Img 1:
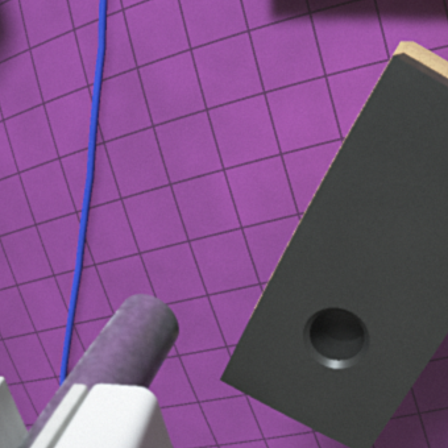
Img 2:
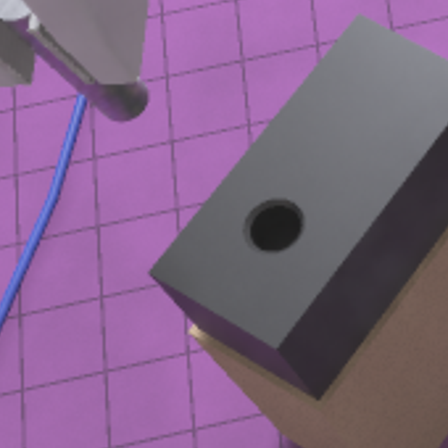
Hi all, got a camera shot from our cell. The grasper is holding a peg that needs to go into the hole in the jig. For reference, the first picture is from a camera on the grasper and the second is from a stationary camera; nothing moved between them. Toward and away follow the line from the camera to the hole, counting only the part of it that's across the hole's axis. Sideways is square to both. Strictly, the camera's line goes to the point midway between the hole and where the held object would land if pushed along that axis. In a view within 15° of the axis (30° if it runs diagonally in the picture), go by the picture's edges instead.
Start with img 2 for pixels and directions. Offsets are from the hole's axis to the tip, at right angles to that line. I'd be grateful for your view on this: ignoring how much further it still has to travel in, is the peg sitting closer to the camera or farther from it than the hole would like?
farther
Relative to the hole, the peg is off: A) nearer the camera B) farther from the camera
B
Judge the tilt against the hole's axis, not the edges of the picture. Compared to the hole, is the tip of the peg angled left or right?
Right.
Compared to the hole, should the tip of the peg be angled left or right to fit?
Left.
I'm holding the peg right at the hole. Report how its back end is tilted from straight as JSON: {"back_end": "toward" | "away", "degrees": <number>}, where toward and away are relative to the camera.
{"back_end": "toward", "degrees": 6.1}
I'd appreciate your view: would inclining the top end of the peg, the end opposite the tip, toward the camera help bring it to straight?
No
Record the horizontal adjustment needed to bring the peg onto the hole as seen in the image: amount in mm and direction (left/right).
10.6 mm right
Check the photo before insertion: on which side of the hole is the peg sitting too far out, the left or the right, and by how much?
The left, 10.6 mm
